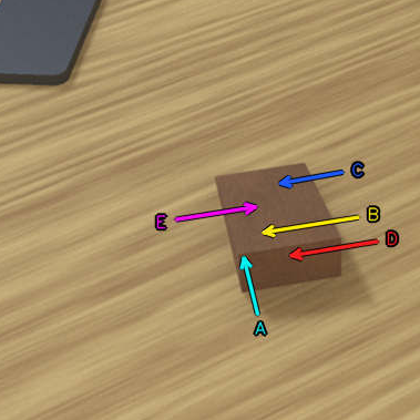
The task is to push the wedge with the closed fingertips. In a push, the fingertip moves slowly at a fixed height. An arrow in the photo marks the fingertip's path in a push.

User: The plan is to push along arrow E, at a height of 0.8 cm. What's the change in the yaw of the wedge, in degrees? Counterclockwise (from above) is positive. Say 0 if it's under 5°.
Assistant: -22

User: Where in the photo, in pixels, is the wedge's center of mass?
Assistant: (278, 228)

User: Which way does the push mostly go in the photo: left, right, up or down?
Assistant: right

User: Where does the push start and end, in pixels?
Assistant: From (176, 219) to (254, 207)
